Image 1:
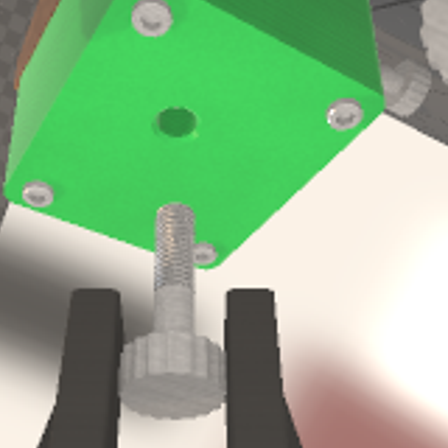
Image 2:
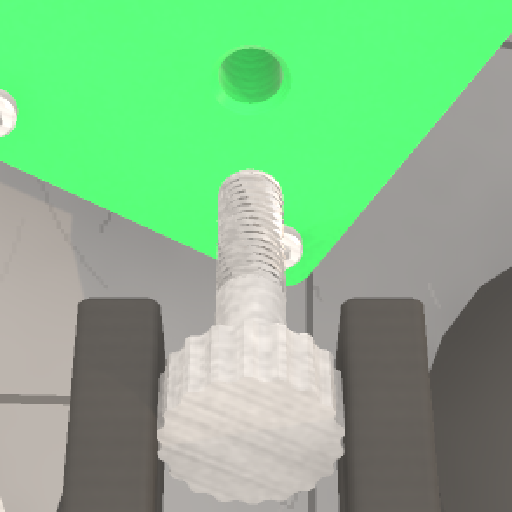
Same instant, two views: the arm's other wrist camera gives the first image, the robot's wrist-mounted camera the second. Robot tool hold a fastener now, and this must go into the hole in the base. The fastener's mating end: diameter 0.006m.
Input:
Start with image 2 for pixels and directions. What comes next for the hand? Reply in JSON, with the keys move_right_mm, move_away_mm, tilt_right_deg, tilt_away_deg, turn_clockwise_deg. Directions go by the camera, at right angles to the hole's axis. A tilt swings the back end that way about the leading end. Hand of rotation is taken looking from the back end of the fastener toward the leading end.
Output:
{"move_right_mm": 0.0, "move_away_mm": -0.1, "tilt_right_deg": 0, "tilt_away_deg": 0, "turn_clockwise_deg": 0}
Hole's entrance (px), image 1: (177, 126)
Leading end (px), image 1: (175, 214)
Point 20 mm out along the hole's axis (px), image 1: (175, 224)
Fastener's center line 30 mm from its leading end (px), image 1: (172, 393)
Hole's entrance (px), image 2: (250, 81)
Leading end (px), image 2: (250, 194)
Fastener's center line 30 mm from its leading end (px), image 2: (250, 437)
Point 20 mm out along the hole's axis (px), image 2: (250, 204)
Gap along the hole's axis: 18.3 mm
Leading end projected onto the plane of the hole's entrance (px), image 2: (250, 82)
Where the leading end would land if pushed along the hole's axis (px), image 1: (176, 125)

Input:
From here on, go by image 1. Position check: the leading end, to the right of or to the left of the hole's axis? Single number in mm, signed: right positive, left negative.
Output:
0.0
